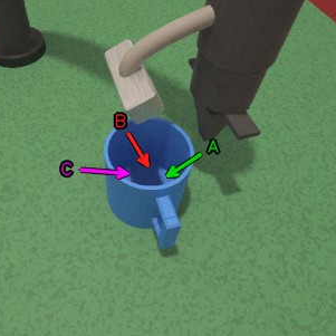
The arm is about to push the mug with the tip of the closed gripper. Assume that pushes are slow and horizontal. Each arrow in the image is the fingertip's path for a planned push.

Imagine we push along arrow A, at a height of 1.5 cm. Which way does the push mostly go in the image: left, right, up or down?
left

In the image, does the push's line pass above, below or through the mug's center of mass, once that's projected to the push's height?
Through it

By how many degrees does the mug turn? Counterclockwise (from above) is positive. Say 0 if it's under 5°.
0
